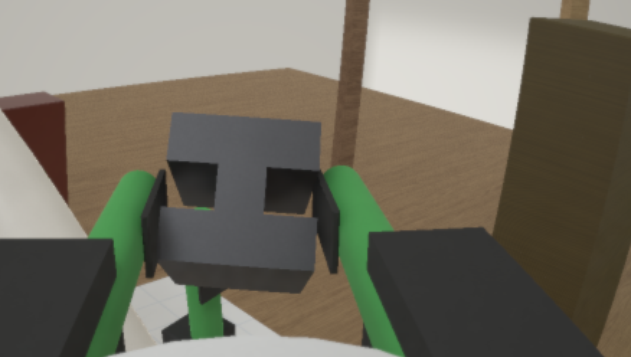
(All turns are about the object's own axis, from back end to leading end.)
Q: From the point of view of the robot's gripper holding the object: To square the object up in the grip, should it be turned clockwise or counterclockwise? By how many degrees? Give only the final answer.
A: 6° counterclockwise
